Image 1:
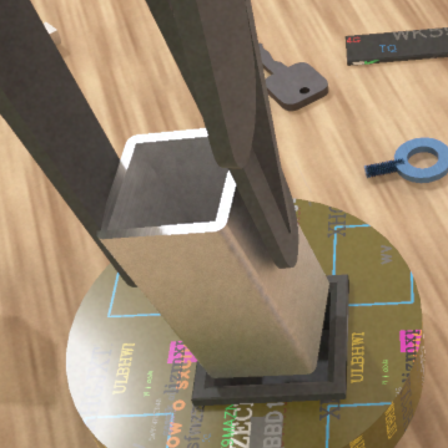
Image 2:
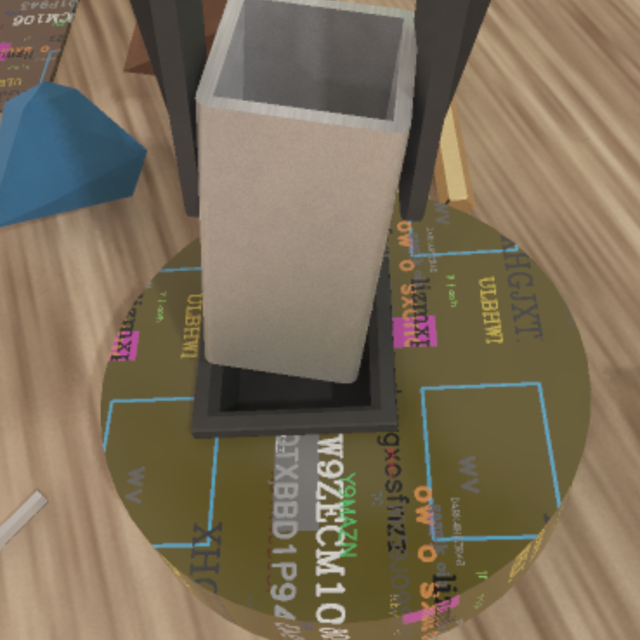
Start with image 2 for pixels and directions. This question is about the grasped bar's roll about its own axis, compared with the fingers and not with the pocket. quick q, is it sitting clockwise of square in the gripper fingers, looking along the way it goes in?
yes
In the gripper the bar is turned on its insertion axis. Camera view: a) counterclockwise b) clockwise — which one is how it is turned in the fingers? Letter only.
b
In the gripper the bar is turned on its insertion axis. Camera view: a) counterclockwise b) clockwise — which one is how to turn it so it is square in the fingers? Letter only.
a
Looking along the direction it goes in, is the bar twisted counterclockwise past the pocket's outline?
No.
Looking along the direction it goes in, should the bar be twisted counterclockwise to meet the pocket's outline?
Yes.
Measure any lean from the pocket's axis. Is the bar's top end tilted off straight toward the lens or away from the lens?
Away from the lens, 2 degrees.
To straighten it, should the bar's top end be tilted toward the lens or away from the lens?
Toward the lens, 2 degrees.
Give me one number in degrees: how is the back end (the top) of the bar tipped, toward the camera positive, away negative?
-2°
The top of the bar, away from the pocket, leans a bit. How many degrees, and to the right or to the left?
11° to the right
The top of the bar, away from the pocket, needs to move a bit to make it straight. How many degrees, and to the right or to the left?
11° to the left
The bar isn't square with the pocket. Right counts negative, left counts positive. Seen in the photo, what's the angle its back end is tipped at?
-11°
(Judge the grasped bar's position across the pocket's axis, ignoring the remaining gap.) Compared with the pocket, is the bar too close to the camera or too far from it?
Too far
